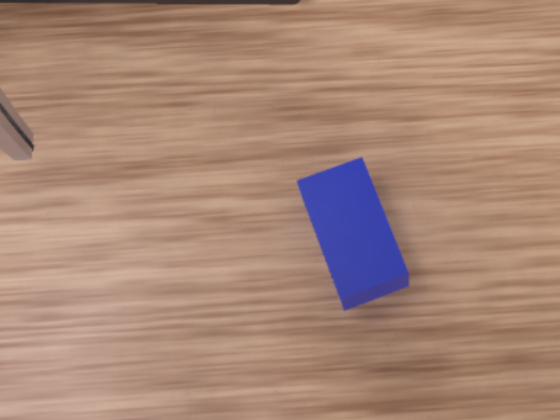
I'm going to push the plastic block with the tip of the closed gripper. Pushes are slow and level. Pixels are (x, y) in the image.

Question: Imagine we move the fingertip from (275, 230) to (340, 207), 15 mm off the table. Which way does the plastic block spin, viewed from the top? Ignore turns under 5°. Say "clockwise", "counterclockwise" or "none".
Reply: clockwise
